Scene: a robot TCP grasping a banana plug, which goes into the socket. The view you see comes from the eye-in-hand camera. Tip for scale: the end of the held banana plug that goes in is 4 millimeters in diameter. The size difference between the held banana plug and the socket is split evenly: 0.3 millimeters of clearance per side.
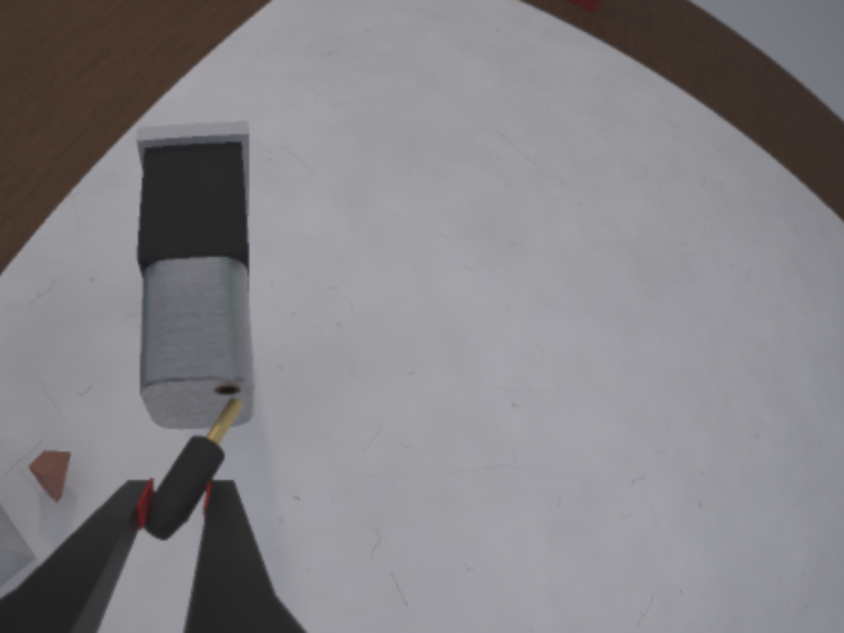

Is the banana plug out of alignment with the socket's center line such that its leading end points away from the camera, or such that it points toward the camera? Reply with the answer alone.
away
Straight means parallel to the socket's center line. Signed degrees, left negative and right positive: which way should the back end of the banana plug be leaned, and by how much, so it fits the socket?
+27°
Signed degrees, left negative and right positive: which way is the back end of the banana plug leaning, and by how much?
-27°
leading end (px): (236, 401)
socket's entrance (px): (227, 390)
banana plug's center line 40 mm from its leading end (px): (164, 516)
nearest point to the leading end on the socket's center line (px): (227, 397)
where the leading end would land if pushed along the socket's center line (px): (236, 394)
